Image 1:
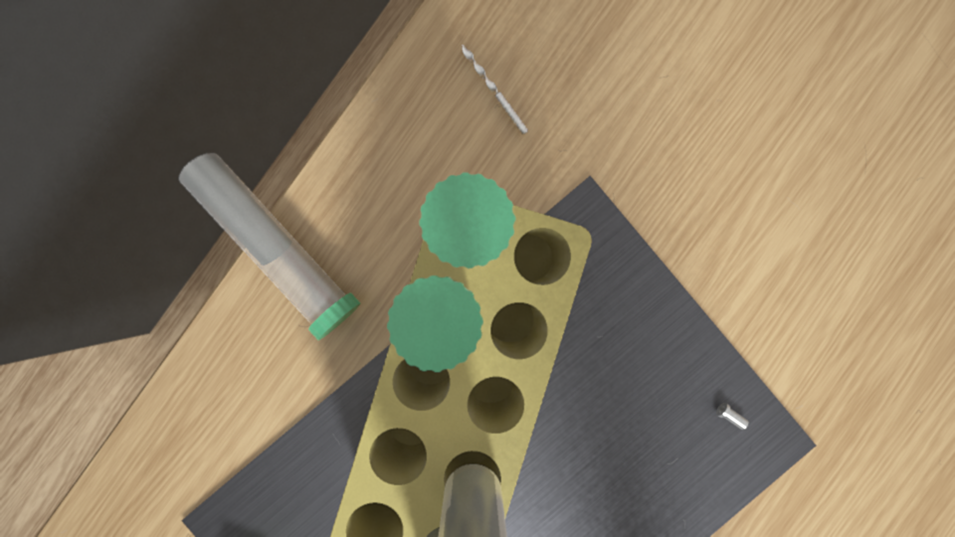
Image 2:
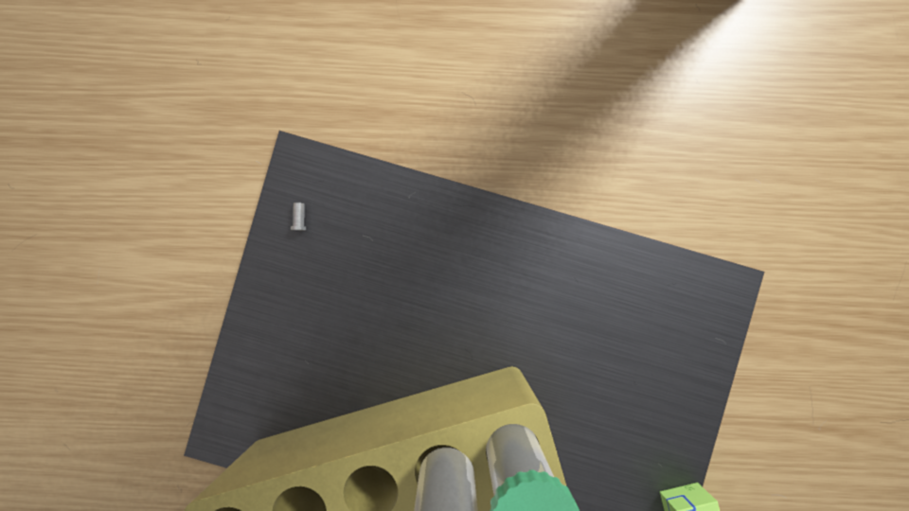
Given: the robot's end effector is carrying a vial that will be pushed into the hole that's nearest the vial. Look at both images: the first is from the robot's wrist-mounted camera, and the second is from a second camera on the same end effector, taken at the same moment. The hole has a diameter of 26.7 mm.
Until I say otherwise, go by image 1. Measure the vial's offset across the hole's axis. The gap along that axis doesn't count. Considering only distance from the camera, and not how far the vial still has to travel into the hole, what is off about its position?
It is too far from the camera
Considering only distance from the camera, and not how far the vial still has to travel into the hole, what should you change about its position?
Move it closer to the camera
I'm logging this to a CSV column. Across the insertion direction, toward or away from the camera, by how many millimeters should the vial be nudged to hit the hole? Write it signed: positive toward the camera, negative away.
3.0
